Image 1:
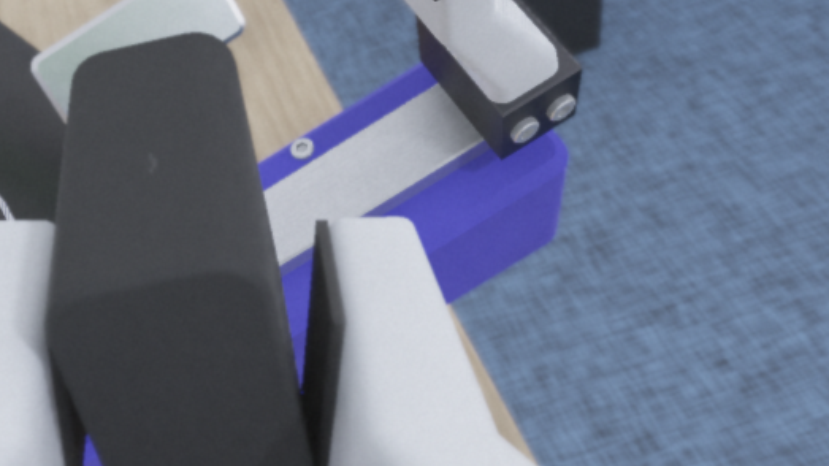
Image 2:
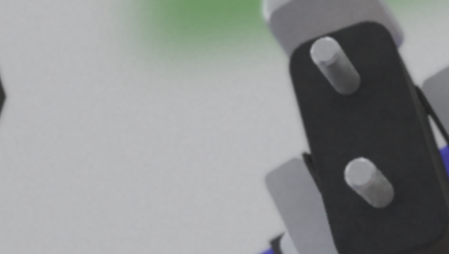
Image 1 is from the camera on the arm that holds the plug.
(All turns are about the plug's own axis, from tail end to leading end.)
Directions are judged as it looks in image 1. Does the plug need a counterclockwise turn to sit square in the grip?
no
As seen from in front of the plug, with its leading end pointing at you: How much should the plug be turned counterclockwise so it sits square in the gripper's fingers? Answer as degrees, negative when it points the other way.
12
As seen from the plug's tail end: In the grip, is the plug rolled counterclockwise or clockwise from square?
counterclockwise
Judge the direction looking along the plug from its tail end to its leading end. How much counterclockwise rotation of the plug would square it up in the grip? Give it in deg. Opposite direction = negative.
-12
